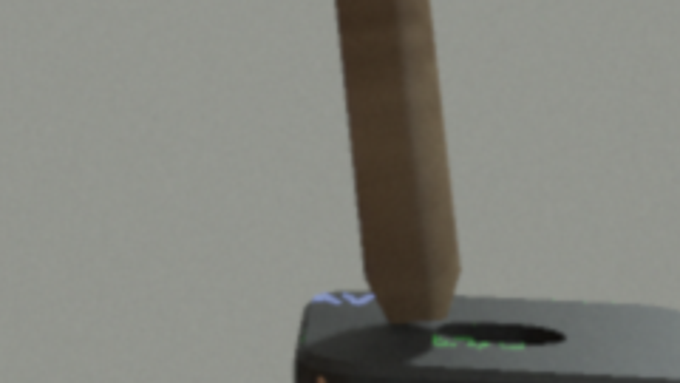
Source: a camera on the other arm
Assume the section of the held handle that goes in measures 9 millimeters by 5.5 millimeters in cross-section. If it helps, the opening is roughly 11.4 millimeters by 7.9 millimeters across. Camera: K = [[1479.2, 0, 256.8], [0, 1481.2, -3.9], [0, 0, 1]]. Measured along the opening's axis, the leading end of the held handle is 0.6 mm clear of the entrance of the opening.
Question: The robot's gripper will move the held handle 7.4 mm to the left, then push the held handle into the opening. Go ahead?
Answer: No. That move goes the wrong way. Tilt the held handle's tail end 9° to the right and 7° nearer to the camera, pivoting on its leading end. Roll it 26° anticlockwise, as seen from its tail end. Shift the held handle 7.4 mm to the right. Then push it straight in.
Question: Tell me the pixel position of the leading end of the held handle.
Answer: [417, 319]
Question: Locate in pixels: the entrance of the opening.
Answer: [501, 333]
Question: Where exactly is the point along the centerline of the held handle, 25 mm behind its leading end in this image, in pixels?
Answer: [386, 39]
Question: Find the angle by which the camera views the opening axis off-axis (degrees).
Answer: 77°
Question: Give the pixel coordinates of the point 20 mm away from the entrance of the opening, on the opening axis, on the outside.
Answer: [509, 105]
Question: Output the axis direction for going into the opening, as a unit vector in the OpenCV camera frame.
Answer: [-0.03, 1.00, 0.02]
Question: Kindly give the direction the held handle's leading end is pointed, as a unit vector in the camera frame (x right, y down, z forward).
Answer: [0.10, 0.99, -0.12]
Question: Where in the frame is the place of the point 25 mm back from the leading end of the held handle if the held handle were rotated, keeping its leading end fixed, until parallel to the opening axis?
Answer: [426, 37]
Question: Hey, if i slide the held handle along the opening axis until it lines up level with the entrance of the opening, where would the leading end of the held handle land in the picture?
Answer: [417, 327]
